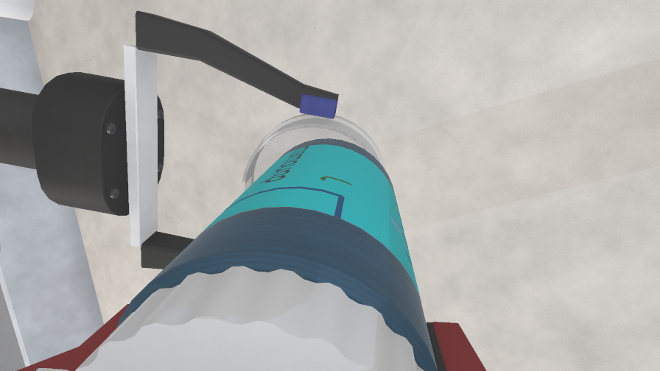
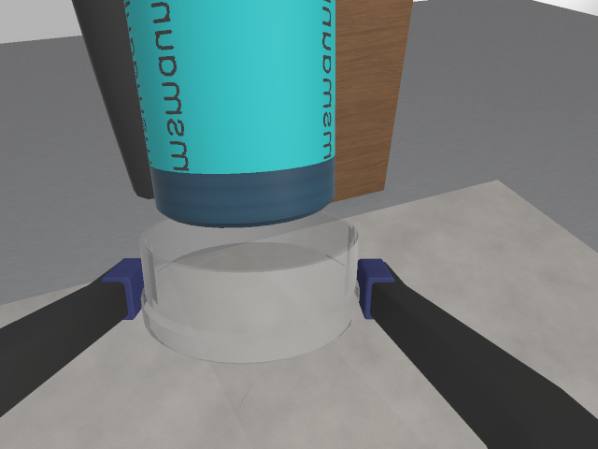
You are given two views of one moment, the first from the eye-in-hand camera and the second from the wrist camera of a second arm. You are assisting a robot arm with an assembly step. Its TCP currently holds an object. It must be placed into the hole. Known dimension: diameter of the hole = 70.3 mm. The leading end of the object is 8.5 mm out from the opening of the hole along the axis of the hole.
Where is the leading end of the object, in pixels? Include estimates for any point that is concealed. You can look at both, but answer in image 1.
(328, 202)

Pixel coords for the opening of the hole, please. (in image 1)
(313, 197)

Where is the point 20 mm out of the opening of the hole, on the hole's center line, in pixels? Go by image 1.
(308, 213)

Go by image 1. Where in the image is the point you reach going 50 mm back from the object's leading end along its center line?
(313, 253)

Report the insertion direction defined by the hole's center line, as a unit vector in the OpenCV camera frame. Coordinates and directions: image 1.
[0.06, -0.35, 0.94]

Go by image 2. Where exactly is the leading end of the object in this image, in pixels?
(248, 200)

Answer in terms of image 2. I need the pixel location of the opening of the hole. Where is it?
(252, 229)

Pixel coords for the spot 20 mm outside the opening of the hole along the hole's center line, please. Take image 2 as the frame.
(251, 172)

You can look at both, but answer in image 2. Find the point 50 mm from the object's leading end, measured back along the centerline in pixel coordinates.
(236, 49)

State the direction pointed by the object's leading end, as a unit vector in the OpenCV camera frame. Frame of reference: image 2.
[0.03, 0.94, 0.33]

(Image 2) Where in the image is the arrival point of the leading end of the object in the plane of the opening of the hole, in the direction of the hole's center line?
(248, 223)

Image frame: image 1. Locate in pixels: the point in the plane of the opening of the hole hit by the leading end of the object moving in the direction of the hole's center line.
(329, 196)

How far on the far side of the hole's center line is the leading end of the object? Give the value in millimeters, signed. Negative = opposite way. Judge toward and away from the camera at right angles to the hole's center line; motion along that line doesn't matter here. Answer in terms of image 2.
8.0

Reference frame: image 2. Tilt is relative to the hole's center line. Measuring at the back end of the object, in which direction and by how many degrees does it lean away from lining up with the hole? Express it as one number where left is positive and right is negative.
+2.6°

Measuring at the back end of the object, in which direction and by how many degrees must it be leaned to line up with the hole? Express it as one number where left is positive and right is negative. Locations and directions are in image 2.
-2.6°

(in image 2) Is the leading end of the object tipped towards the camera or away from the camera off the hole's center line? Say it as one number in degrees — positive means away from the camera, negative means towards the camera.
2.1
